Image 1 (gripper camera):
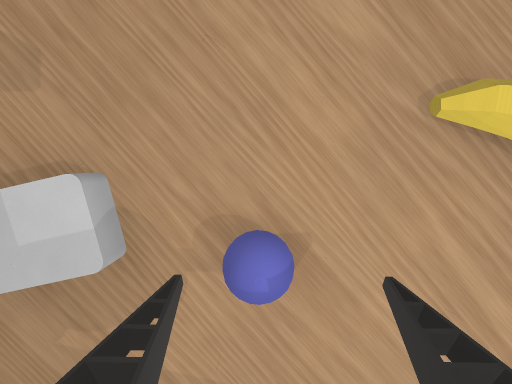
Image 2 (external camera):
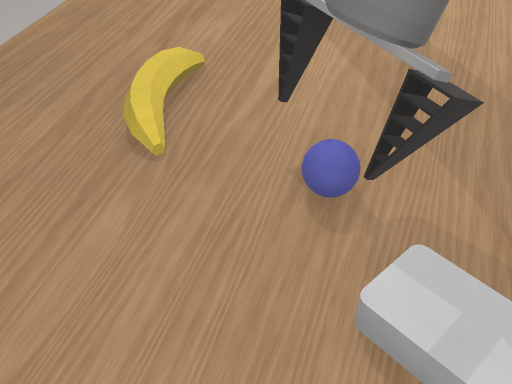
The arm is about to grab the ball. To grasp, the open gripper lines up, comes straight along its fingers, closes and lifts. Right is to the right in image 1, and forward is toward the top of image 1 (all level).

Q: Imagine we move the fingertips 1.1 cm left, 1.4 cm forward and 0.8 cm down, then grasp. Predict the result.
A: It slips out as the fingers close.
